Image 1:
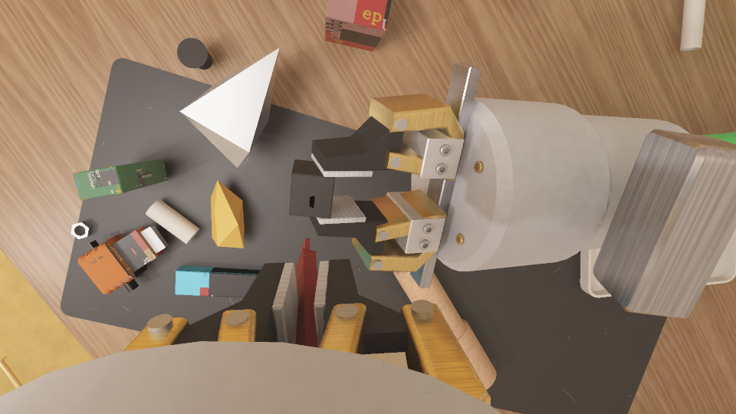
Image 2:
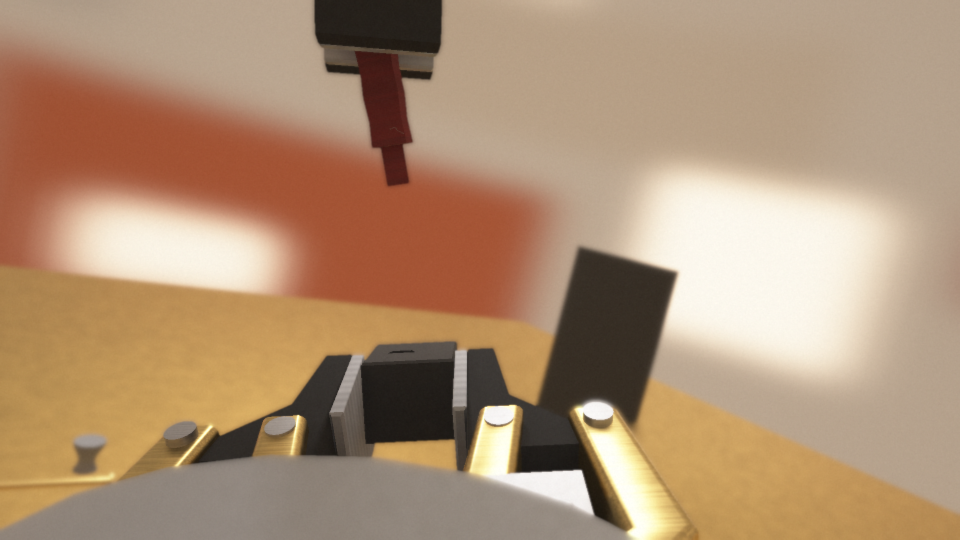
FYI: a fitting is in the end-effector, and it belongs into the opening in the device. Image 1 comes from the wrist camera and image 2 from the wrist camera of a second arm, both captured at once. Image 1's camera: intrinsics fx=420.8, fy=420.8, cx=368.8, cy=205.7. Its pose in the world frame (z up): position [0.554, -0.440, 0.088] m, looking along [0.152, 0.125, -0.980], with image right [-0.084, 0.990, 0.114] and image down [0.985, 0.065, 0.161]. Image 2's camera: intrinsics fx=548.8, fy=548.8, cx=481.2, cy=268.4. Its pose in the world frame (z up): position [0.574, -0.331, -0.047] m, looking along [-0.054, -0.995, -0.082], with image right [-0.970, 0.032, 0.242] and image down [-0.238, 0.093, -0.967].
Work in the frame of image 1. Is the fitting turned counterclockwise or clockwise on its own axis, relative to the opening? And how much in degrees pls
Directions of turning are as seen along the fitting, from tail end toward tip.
clockwise, 14°
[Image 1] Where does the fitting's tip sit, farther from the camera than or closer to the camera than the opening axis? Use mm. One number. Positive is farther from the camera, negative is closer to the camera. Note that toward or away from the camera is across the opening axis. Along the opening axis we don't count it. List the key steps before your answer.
Image 1: tip at [305, 243], opening at [311, 201]
Image 2: tip at [399, 185], opening at [402, 351]
Let g be the gap along the axis, d the offset away from image 1's camera, and s the offset to the right in image 1
s ≈ -0.8 mm
In image 1 it looks 13.3 mm out along the axis: 0.43 g + 0.9 d + 0.01 s = 13.3
In image 2 it looks 33.3 mm out along the axis: 0.97 g + 0.04 d - 0.23 s = 33.3
Solving: g = 34.2 mm, d = -1.6 mm
Answer: -1.6
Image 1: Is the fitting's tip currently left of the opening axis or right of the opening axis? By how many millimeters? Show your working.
Tip at [305, 243], opening at [311, 201]
Gap along the axis ≈ 34.0 mm
Pushed straight in, it lands at [310, 198]
Its miss has a component of 2.2 px left
Scale that way ≈ 2.58 px/mm
Offset = 2.2 / 2.58 = 0.9 mm
Answer: left, 0.9 mm
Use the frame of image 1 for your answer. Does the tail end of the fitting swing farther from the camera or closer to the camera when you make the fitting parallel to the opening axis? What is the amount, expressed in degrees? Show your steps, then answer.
Tip at [305, 243]
30 mm back along its center line: [307, 313]
If it were straight, that would be at [298, 304]
The difference has a component of 9.7 px farther from the camera
At about 3.12 px/mm, that's 9.7 / 3.12 = 3.1 mm
Its tail end leans asin(3.1 / 30) = 6° that way, so its tip points closer to the camera
Answer: closer, 6°
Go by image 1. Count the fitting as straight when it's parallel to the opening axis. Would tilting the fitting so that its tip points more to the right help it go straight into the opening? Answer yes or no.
yes
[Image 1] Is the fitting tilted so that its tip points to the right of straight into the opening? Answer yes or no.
no
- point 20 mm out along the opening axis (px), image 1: [309, 226]
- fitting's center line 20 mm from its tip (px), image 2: [381, 82]
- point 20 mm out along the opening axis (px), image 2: [396, 254]
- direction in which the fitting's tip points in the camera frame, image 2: [0.15, 0.97, 0.17]
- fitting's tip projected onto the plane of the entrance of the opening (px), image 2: [409, 350]
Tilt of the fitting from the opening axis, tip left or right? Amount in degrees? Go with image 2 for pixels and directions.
right, 7°
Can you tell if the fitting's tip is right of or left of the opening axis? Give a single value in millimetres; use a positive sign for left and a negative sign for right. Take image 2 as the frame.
-1.4
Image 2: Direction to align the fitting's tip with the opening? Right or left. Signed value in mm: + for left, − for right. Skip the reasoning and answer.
1.4
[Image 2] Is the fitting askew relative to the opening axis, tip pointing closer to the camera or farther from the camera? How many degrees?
farther, 4°
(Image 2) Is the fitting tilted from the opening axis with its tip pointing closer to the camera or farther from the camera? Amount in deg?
farther, 4°
